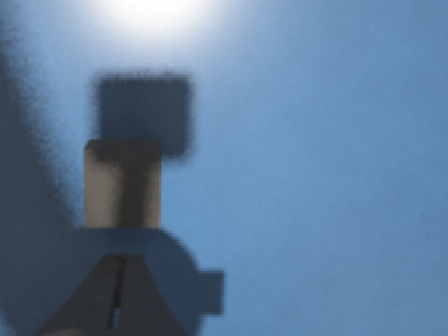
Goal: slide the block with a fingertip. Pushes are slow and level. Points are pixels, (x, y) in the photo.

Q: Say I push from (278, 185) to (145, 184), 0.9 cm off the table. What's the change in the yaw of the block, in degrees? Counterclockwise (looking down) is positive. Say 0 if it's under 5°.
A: 0
